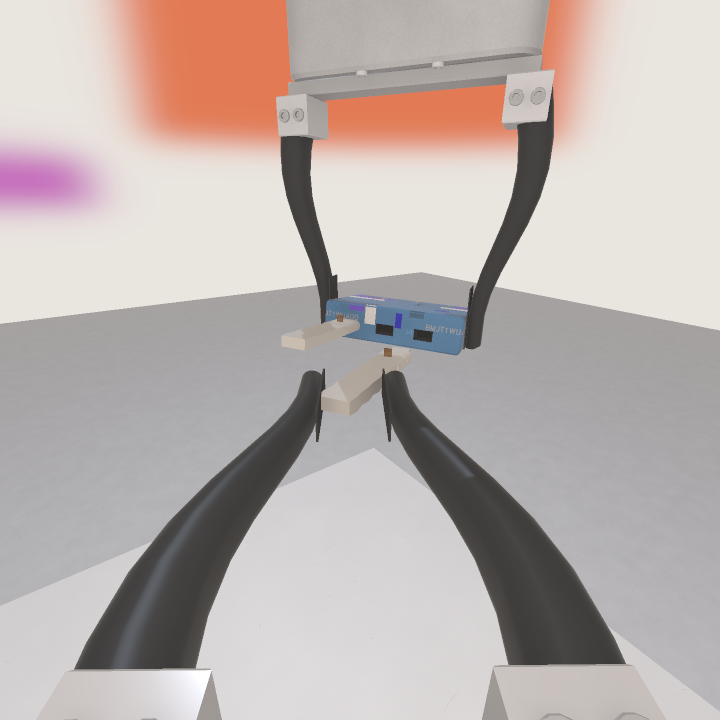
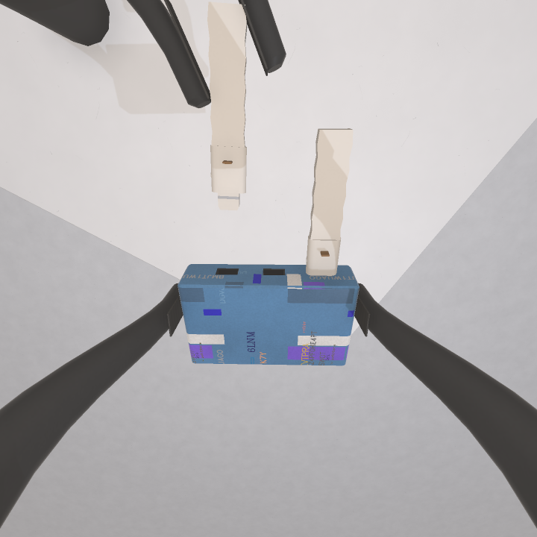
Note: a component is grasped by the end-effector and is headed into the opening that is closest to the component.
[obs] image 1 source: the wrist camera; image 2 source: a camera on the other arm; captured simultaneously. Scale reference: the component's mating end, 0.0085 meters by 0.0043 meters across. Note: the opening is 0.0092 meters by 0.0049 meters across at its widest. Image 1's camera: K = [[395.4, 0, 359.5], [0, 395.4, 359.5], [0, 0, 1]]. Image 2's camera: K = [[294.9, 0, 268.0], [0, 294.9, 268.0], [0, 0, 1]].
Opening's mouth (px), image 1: (422, 335)
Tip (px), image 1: (402, 351)
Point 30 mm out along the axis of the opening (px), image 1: (407, 346)
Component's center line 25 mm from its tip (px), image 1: (382, 367)
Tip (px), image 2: (229, 209)
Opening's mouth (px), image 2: (227, 271)
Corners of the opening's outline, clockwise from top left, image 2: (218, 268), (237, 268), (236, 274), (216, 274)
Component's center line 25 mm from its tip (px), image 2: (228, 144)
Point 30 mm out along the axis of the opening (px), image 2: (221, 207)
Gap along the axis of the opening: 28.3 mm
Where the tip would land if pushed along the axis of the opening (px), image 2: (233, 268)
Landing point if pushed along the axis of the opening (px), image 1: (417, 341)

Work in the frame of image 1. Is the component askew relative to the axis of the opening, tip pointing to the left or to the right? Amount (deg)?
Right, 3°

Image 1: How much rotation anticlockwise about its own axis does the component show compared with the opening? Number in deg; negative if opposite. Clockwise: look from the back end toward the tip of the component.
3

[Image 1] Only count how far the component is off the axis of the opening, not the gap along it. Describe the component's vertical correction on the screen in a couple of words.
Move it up

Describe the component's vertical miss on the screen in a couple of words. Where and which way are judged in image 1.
Too far down

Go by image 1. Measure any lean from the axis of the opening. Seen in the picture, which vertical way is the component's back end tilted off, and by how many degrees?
Down, 4°

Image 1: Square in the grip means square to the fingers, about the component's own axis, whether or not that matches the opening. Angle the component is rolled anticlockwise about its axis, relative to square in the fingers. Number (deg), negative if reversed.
0

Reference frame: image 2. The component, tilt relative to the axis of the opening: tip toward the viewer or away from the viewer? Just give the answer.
Toward

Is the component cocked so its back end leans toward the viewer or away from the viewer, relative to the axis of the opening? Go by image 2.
Away
